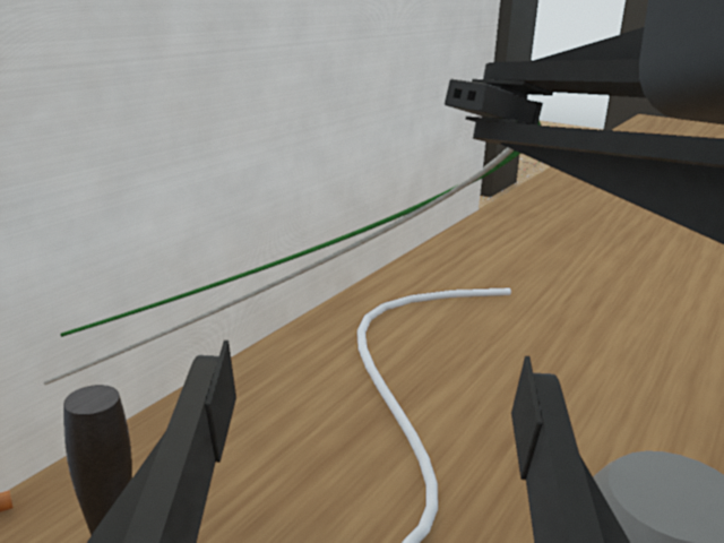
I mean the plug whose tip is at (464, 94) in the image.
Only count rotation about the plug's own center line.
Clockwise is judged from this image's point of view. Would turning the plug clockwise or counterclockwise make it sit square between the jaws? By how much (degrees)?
counterclockwise, 5 deg
